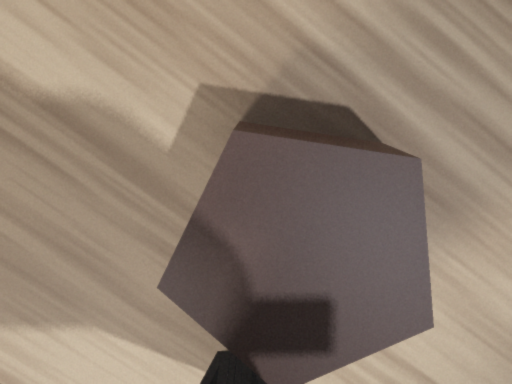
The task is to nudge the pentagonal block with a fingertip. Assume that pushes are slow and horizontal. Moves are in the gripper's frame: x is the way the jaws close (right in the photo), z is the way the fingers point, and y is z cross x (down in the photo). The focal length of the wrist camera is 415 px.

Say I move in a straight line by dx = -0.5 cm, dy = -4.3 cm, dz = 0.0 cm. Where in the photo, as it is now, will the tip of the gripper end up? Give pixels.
(217, 254)

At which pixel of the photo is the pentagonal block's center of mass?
(298, 243)

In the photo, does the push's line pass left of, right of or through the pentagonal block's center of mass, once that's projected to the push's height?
Left of it

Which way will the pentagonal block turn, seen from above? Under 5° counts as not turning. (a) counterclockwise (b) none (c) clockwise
c

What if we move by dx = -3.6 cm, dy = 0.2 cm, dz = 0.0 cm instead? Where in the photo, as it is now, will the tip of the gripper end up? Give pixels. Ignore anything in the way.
(135, 375)
